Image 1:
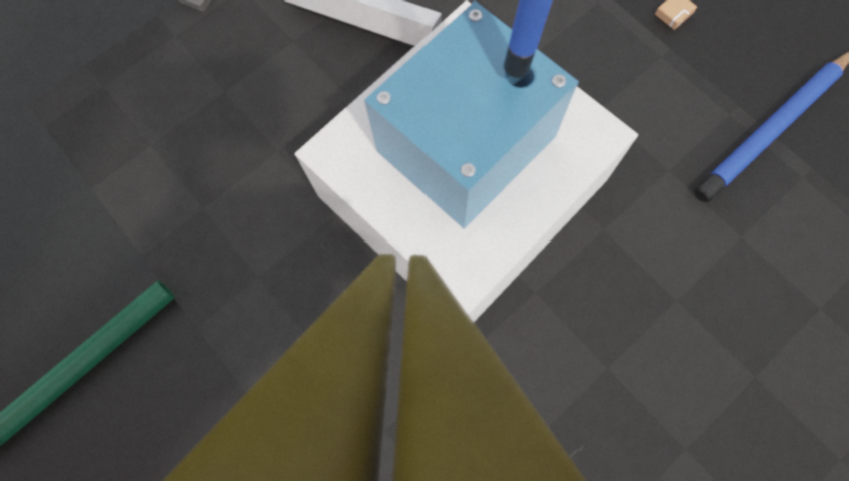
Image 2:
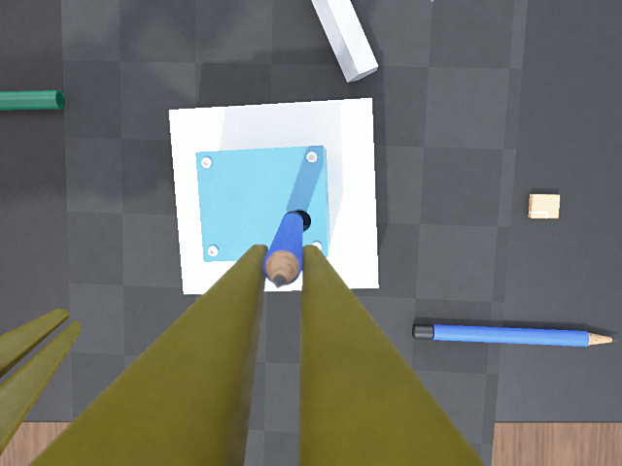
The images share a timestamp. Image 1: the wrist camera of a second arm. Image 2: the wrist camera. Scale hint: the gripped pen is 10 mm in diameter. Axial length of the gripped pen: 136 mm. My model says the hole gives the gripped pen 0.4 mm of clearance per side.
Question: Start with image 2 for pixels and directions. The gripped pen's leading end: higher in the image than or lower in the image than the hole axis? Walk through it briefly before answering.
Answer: Leading end at (292, 221), hole at (299, 221)
Gap along the axis ≈ 6.4 mm
Pushed straight in, it lands at (294, 219)
Its miss has a component of 1.3 px toward the top of the picture
Scale that way ≈ 2.04 px/mm
Offset = 1.3 / 2.04 = 0.6 mm
So: Higher
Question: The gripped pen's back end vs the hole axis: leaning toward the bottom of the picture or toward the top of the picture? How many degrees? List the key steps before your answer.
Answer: Leading end at (292, 221)
50 mm back along its center line: (289, 234)
If it were straight, that would be at (279, 234)
The difference has a component of 0.5 px toward the bottom of the picture
At about 2.61 px/mm, that's 0.5 / 2.61 = 0.2 mm
Its back end leans asin(0.2 / 50) = 0° that way
So: 0 degrees
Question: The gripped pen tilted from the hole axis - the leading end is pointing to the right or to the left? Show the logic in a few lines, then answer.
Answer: Leading end at (292, 221)
50 mm back along its center line: (289, 234)
If it were straight, that would be at (279, 234)
The difference has a component of 9.9 px to the right
At about 2.62 px/mm, that's 9.9 / 2.62 = 3.8 mm
Its back end leans asin(3.8 / 50) = 4° that way, so its leading end points to the left
So: Left
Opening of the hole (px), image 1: (520, 74)
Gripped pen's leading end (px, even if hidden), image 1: (515, 68)
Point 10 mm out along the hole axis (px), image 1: (523, 59)
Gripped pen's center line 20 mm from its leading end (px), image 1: (526, 32)
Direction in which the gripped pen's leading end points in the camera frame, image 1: [-0.04, 0.34, 0.94]
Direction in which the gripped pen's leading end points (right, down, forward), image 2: [-0.01, -0.13, 0.99]
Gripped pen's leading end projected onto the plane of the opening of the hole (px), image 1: (513, 77)
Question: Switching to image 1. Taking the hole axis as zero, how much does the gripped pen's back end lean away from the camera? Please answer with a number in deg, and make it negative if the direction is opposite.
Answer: +3
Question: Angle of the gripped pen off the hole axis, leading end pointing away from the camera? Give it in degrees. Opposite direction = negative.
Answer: -3
